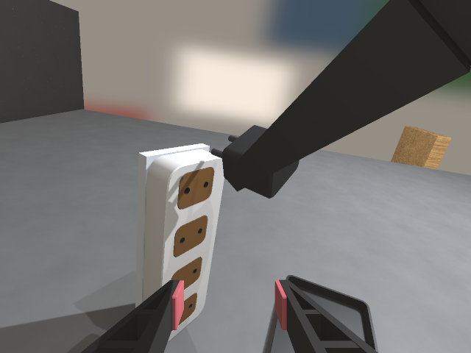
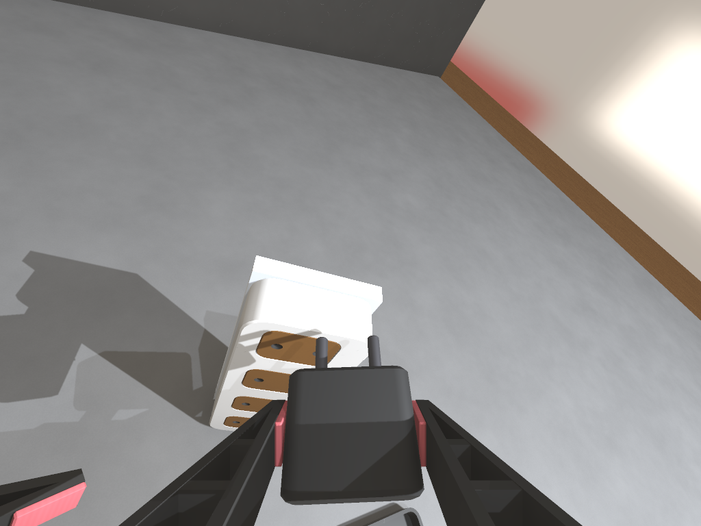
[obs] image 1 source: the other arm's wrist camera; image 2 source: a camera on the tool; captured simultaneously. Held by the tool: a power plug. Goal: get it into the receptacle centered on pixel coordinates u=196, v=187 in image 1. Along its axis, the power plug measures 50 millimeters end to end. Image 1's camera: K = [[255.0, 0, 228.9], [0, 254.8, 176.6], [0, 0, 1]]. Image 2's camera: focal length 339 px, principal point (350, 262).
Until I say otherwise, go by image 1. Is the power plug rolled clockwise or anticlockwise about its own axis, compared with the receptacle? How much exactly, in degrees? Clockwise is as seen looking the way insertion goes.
Anticlockwise, 22°

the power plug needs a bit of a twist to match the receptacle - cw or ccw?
cw

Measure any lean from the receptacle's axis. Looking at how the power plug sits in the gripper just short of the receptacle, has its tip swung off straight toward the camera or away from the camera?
Its tip has swung 3° toward the camera.

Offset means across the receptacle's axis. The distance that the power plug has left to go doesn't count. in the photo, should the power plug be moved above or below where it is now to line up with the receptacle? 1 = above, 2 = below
2

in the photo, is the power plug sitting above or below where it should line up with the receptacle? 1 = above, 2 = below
1

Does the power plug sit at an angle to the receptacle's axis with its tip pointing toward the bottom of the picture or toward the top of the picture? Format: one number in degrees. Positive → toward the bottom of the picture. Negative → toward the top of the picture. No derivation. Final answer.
0
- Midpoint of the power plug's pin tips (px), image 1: (221, 144)
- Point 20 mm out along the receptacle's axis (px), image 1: (217, 198)
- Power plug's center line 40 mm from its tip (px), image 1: (272, 163)
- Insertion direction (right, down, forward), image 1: [-0.78, -0.34, 0.53]
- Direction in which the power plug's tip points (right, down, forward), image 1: [-0.80, -0.35, 0.48]
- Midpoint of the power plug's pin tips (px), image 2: (347, 338)
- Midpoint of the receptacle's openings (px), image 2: (297, 350)
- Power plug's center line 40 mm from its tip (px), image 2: (351, 461)
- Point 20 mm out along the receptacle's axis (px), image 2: (292, 395)
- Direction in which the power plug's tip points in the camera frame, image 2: [-0.04, -0.79, 0.61]
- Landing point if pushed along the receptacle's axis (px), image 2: (347, 318)
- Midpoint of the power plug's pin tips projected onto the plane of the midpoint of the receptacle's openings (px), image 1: (212, 141)

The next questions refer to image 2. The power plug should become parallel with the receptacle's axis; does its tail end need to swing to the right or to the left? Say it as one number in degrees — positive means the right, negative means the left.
-2
